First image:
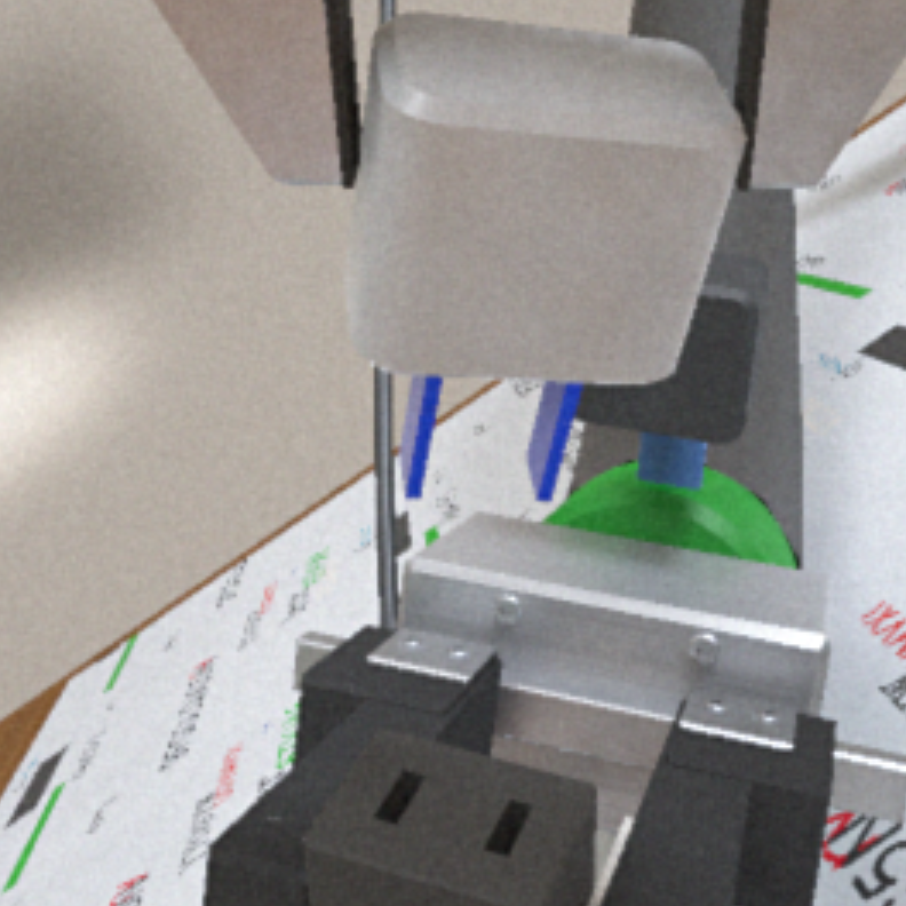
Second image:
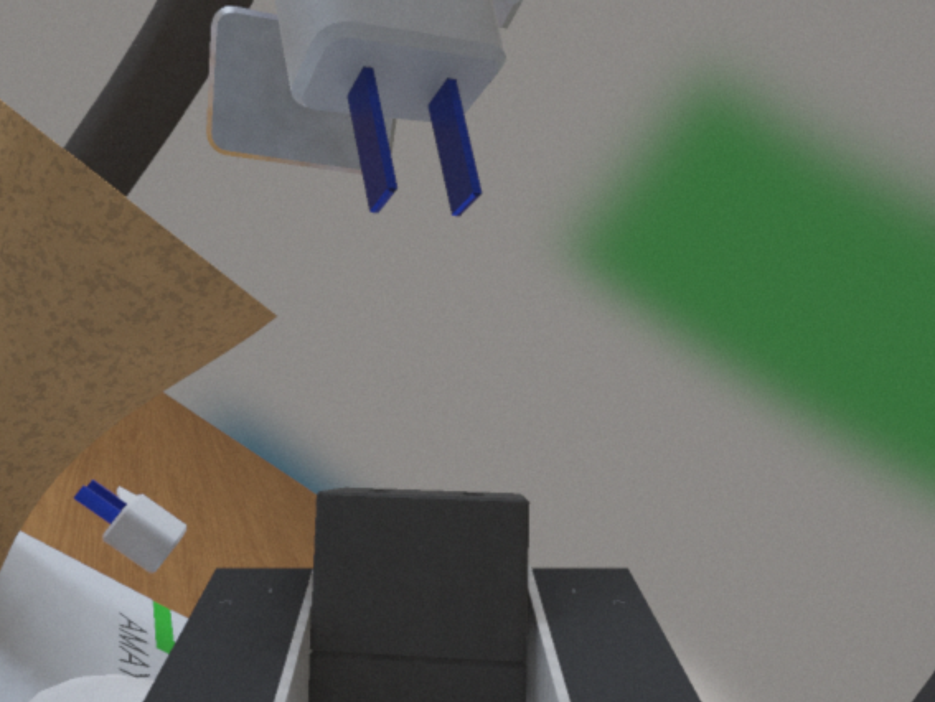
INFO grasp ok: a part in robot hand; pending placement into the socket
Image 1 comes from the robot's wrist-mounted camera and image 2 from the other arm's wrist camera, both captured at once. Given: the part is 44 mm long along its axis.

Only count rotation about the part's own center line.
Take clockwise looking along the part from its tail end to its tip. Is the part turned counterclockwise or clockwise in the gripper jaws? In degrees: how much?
counterclockwise, 10.3°
